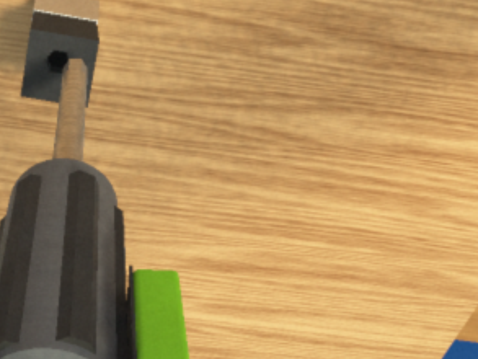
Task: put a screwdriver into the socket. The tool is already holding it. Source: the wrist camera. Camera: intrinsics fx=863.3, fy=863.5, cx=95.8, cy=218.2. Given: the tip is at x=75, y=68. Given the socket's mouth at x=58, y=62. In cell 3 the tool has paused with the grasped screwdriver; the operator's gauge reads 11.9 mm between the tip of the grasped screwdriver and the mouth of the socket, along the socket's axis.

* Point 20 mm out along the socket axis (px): x=57, y=77
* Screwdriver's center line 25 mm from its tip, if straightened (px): x=75, y=88
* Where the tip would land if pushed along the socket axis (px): x=75, y=59
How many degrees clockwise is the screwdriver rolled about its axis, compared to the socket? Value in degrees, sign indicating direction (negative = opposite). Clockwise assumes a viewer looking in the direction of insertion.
-8
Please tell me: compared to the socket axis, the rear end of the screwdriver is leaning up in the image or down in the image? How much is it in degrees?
Down, 7 deg
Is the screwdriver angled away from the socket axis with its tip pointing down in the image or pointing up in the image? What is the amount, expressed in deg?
Up, 7 deg
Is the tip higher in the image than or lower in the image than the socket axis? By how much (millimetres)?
Higher, 1 mm
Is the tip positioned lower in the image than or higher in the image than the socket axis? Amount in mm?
Higher, 1 mm
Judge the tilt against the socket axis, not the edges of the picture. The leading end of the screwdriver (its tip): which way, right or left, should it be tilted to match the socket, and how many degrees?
Left, 2°
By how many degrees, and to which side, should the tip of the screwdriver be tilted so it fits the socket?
2° to the left
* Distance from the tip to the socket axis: 6 mm
